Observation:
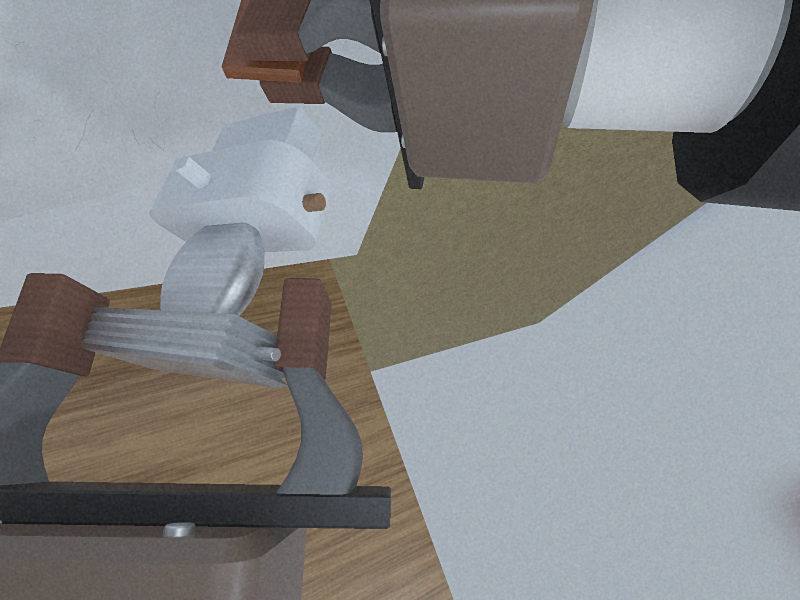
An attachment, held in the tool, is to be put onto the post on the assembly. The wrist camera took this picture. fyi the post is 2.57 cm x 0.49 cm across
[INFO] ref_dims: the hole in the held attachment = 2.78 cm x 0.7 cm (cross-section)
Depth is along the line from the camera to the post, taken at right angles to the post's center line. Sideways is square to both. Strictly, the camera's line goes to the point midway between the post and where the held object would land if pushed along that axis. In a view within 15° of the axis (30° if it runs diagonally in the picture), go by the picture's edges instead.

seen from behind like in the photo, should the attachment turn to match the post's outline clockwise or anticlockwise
clockwise

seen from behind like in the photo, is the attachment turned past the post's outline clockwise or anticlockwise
anticlockwise

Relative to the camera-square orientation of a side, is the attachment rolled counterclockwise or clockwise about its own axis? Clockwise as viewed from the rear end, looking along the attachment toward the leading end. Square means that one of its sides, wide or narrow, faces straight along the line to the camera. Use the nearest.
clockwise

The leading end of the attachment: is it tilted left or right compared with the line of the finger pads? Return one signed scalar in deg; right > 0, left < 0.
10.7

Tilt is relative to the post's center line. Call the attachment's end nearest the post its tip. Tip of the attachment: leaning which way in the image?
Right

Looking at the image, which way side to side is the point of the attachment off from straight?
Right

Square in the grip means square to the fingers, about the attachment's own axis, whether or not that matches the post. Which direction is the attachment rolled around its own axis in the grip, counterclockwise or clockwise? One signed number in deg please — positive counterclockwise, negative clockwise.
25.3

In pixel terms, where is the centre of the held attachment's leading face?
[271, 128]

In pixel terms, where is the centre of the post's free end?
[261, 77]

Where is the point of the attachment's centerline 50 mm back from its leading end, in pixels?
[215, 269]

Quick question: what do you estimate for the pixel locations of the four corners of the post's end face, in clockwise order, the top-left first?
[222, 70], [296, 74], [298, 83], [227, 79]

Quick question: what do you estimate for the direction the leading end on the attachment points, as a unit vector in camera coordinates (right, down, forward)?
[0.20, -0.91, 0.35]

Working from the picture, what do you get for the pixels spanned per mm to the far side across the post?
2.3

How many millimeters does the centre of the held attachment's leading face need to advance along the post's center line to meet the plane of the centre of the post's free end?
20.4 mm
